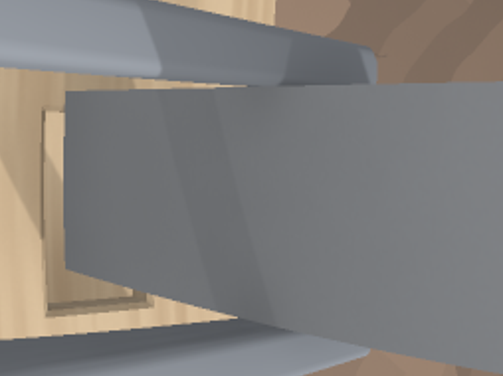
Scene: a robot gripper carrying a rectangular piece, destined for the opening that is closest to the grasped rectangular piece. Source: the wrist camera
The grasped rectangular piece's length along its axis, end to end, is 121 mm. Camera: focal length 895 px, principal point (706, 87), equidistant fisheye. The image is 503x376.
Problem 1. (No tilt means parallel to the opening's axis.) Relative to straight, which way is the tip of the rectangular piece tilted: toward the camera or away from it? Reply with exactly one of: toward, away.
toward
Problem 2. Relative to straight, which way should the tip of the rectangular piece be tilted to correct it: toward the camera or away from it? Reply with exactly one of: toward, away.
away
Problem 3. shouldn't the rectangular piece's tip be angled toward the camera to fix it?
no
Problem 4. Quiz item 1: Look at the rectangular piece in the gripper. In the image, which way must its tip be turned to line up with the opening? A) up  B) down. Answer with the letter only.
A
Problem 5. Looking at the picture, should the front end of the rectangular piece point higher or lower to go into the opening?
higher
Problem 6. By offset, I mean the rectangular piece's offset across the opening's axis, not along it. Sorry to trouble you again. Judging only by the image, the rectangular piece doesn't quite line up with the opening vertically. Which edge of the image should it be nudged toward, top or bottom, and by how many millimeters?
Bottom, 5 mm
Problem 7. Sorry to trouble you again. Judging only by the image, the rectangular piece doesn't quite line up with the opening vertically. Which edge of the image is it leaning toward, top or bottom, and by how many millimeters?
Top, 5 mm
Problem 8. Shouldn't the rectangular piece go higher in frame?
No
